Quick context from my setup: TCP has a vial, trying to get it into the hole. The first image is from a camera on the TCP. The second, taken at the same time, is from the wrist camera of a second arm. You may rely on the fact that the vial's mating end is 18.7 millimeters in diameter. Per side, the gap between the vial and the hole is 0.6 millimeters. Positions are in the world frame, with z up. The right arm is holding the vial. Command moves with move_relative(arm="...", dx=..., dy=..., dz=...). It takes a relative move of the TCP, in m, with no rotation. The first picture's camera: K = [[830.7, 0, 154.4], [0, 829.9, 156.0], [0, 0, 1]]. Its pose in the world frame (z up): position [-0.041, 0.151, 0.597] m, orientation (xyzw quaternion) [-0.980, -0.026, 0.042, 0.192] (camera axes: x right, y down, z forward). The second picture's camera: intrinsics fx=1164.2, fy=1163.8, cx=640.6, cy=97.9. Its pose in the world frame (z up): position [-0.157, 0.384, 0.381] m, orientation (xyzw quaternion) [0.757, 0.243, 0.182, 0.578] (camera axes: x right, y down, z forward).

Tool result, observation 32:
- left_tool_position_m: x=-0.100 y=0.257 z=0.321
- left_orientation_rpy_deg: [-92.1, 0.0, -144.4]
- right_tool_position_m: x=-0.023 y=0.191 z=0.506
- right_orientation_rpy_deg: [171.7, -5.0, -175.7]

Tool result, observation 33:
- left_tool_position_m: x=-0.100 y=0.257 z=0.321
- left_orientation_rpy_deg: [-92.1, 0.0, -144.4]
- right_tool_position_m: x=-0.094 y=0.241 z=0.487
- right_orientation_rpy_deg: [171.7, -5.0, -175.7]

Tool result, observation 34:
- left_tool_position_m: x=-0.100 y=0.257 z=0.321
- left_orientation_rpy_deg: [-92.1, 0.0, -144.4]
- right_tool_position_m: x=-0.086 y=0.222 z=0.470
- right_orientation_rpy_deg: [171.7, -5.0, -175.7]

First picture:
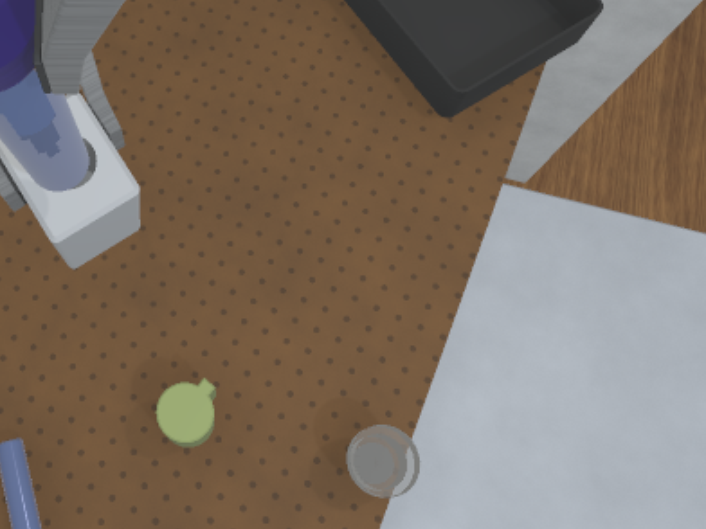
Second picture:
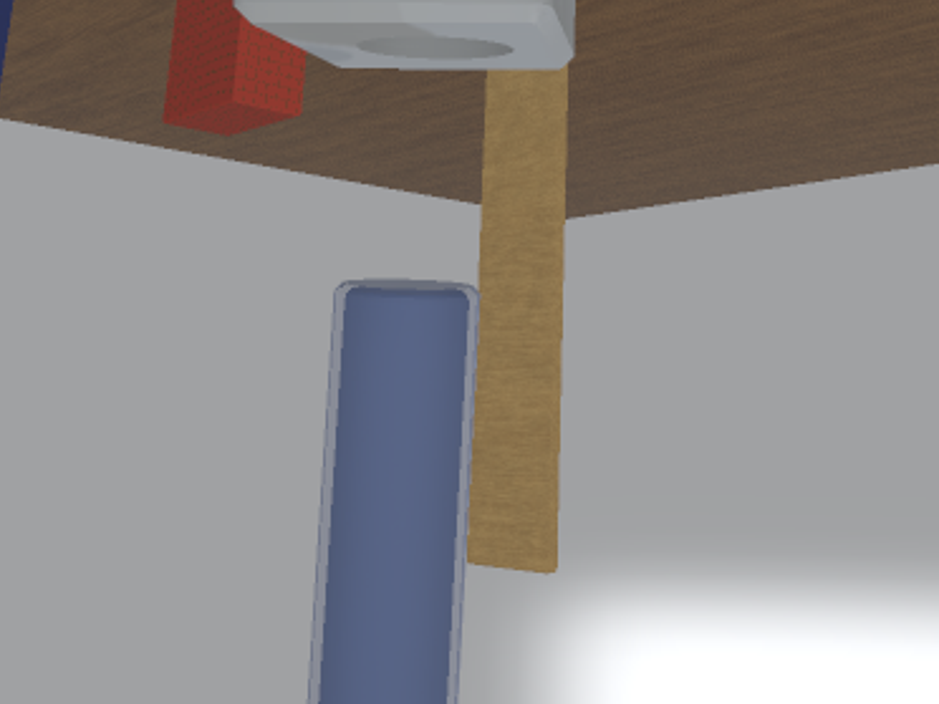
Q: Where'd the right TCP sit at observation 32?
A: x=-0.023 y=0.191 z=0.506
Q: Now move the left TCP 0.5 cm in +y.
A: move_relative(arm="left", dx=0.000, dy=0.005, dz=0.000)
